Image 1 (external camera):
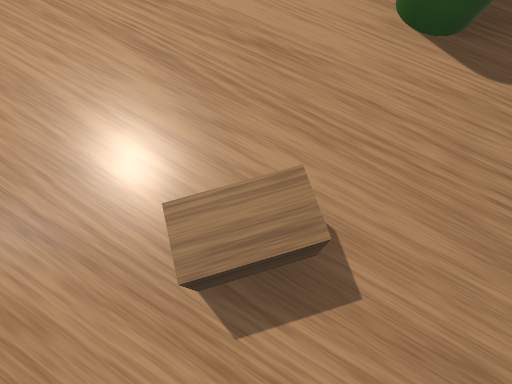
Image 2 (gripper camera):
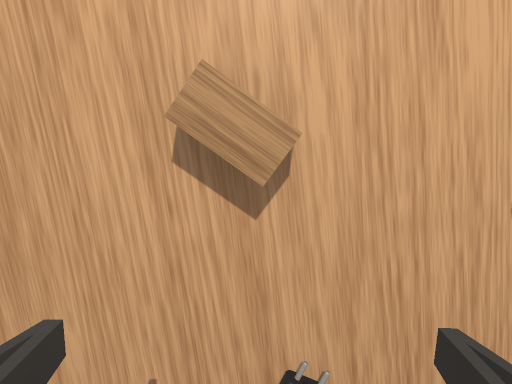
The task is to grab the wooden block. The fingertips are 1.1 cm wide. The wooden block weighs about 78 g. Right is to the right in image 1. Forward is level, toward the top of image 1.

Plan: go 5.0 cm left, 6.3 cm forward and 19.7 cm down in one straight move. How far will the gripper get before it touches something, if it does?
About 15.7 cm
